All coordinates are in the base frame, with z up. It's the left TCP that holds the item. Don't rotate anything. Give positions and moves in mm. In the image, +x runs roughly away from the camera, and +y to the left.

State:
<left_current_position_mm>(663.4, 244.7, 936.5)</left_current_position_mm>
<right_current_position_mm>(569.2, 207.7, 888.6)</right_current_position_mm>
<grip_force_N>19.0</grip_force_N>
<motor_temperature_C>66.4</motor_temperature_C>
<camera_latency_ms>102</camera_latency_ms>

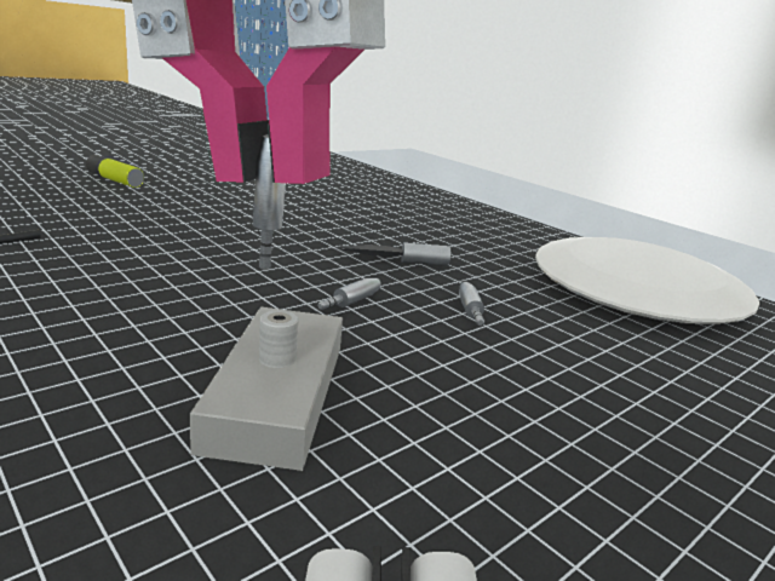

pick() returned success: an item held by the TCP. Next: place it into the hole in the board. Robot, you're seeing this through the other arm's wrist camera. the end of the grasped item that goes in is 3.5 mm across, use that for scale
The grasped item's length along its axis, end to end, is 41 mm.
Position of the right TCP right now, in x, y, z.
(569.2, 207.7, 888.6)
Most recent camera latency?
102 ms
